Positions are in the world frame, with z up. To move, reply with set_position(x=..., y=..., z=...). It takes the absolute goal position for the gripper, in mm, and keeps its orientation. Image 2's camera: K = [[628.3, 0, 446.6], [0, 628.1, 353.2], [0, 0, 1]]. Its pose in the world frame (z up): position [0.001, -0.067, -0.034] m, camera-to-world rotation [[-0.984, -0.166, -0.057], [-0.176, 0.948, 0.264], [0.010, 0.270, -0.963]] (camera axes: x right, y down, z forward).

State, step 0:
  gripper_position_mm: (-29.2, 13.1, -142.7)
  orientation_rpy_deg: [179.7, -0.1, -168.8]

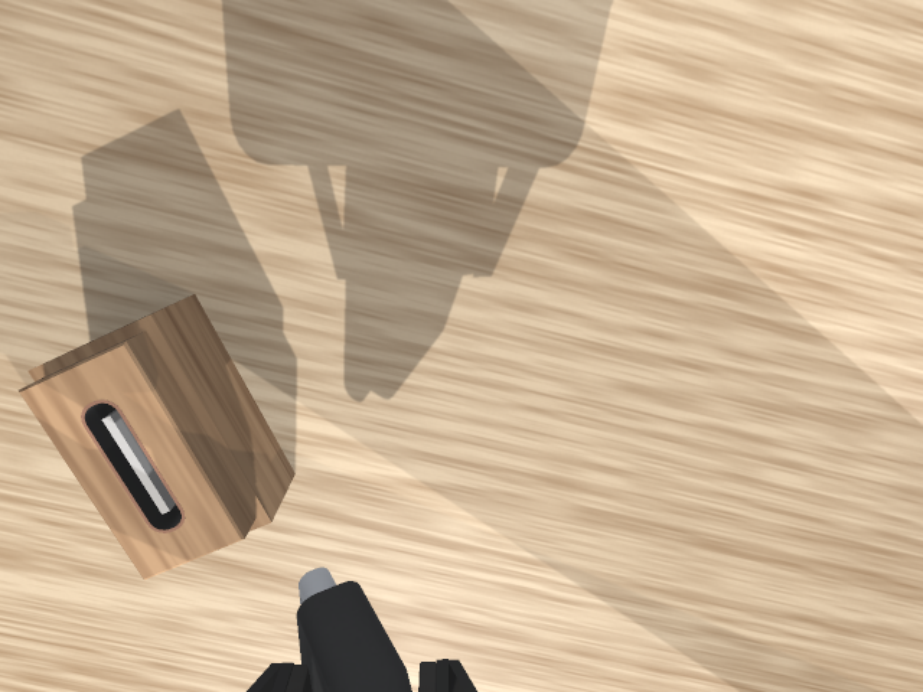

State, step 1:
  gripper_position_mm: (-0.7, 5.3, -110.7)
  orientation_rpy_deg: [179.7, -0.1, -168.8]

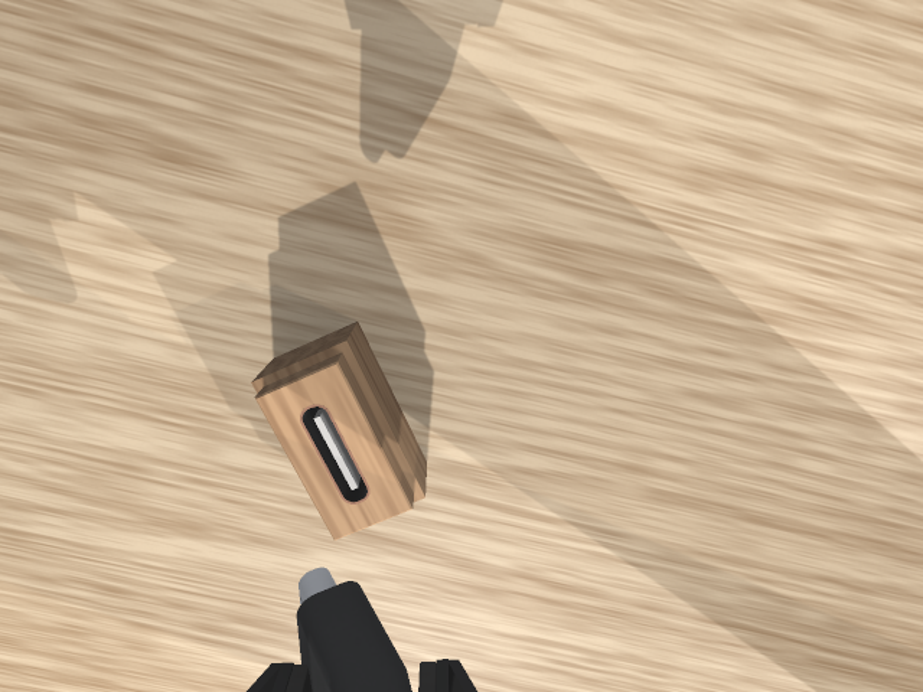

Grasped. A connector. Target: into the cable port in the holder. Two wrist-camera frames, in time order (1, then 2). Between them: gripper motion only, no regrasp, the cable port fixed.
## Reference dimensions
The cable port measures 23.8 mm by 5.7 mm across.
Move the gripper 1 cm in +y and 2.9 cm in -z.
set_position(x=-0.7, y=15.3, z=-139.7)
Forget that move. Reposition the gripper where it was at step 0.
set_position(x=-29.2, y=13.1, z=-142.7)
